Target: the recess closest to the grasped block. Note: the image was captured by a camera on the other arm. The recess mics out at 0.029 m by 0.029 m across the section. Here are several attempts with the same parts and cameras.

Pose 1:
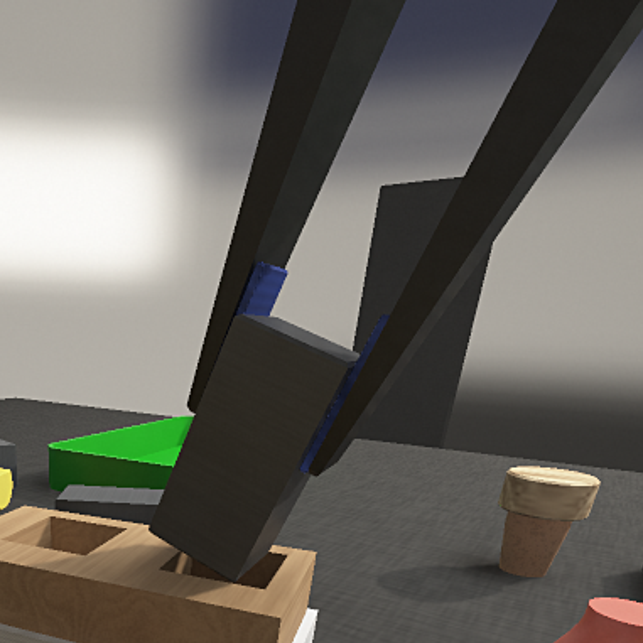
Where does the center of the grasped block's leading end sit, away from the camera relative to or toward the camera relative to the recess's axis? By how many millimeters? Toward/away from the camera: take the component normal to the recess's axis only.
away, 1.0 mm
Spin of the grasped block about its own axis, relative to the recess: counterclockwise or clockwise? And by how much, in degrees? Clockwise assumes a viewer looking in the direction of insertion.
clockwise, 5.4°
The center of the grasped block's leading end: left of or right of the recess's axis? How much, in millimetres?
left, 4.9 mm
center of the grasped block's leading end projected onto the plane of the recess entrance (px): (208, 559)

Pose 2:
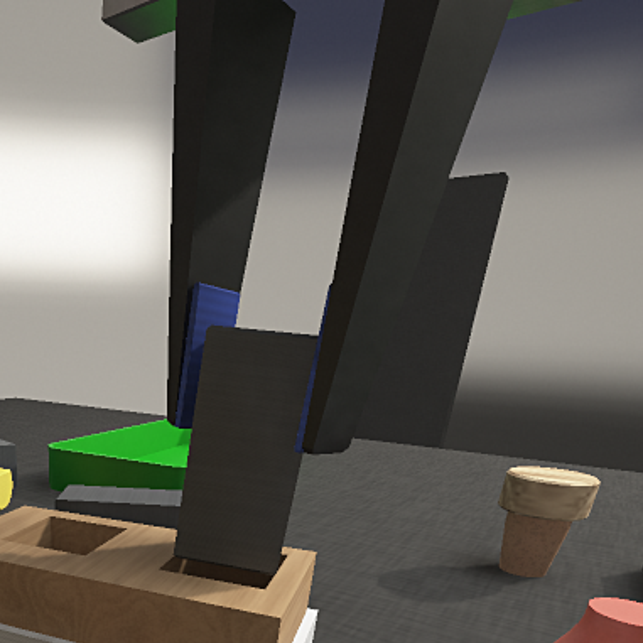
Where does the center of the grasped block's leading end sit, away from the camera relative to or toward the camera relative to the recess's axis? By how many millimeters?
away, 2.1 mm
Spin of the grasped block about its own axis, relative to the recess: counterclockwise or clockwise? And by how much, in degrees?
counterclockwise, 9.1°
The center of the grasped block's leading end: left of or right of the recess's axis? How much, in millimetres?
right, 0.7 mm
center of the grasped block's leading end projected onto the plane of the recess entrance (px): (228, 559)

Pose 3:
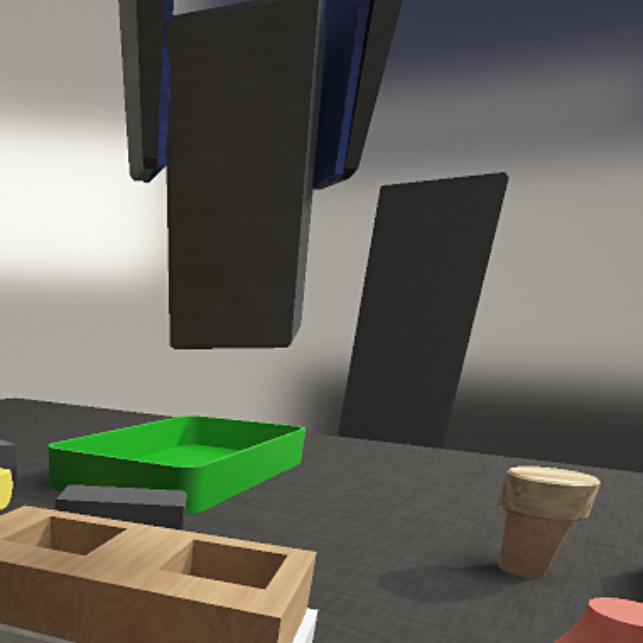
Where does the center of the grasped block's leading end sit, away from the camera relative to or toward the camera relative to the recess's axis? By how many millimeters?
away, 1.2 mm
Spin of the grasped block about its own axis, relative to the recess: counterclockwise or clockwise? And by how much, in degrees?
counterclockwise, 6.6°
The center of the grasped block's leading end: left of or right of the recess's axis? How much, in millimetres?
left, 2.5 mm
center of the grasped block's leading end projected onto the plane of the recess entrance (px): (216, 559)

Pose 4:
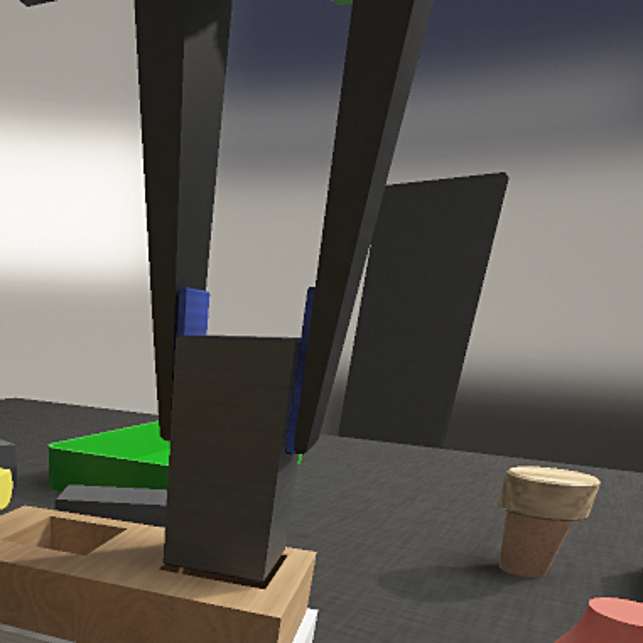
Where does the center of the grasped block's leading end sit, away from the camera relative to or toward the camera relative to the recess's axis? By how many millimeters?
0.0 mm
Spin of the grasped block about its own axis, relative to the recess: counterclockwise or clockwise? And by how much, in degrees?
0.0°
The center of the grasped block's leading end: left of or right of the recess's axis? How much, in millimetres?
0.0 mm
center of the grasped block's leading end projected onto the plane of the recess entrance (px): (225, 561)

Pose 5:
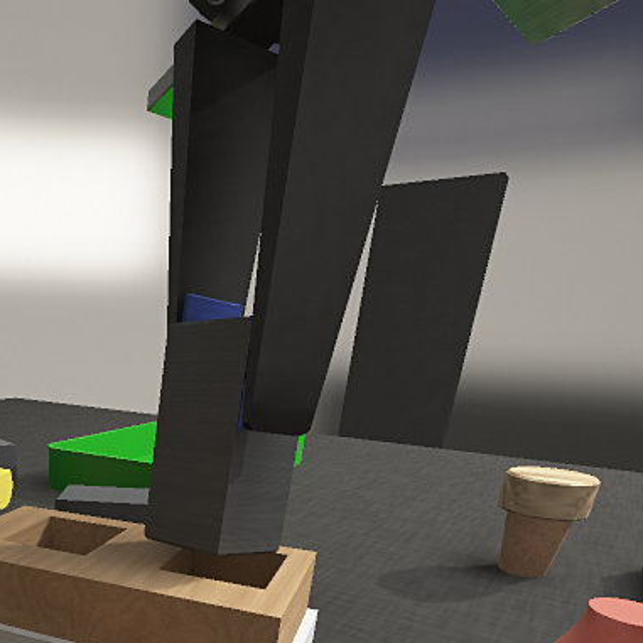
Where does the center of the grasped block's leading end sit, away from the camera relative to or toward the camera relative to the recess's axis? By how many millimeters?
away, 3.3 mm
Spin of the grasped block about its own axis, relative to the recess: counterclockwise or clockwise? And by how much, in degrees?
clockwise, 23.8°
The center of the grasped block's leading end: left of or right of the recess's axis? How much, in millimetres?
left, 4.6 mm
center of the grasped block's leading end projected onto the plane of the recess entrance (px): (209, 556)

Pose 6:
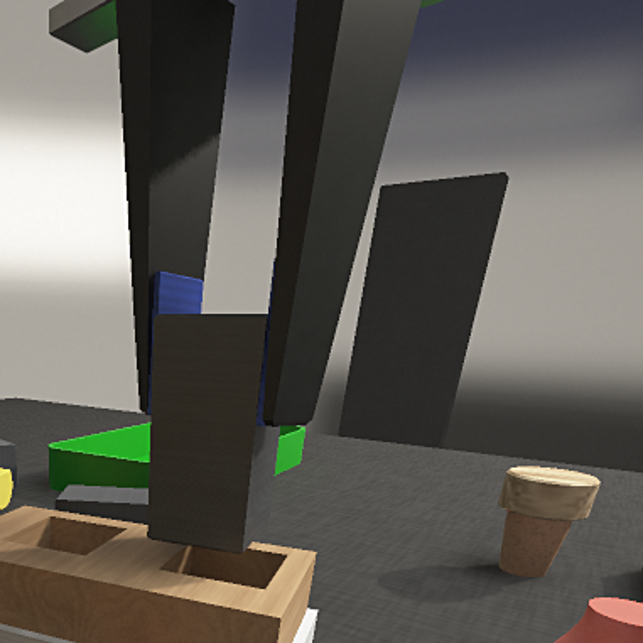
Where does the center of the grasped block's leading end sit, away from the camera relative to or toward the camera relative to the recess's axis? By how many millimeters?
away, 6.7 mm
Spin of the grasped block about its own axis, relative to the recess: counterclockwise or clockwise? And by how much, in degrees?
clockwise, 1.5°
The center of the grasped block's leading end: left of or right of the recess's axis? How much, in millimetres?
left, 5.3 mm
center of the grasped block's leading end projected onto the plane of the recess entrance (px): (207, 552)

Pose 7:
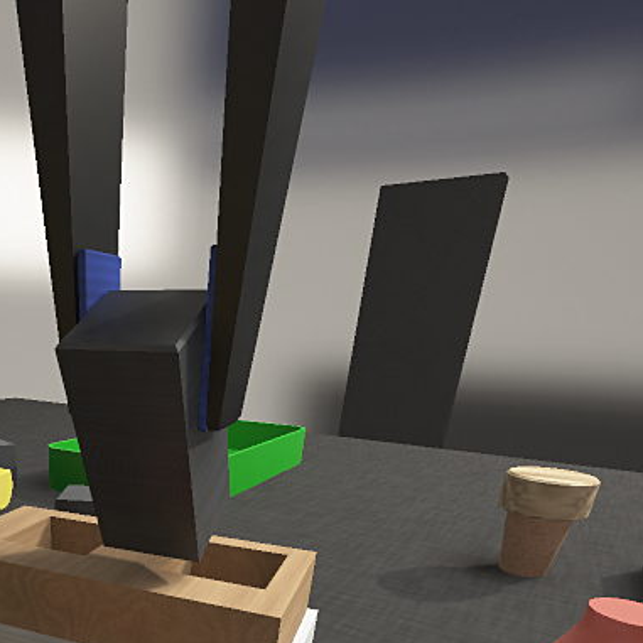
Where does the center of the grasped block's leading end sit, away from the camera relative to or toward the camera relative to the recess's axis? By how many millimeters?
away, 0.4 mm
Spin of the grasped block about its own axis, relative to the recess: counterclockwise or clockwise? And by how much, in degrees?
0.0°
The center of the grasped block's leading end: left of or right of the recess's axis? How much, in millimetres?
left, 16.6 mm
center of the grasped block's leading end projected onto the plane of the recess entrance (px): (166, 557)

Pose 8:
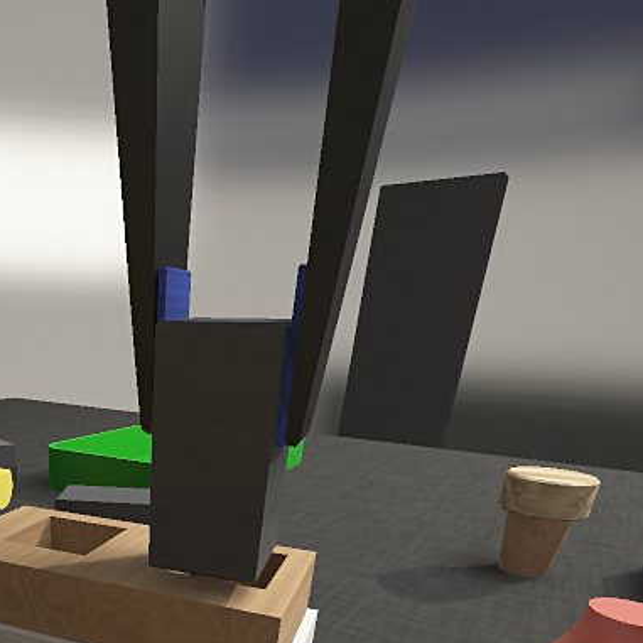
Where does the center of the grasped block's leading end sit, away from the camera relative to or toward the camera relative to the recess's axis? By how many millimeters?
toward, 9.2 mm
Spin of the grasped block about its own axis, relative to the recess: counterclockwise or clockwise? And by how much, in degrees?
counterclockwise, 2.0°
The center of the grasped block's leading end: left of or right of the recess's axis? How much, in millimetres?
left, 3.1 mm
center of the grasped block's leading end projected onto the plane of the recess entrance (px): (213, 572)
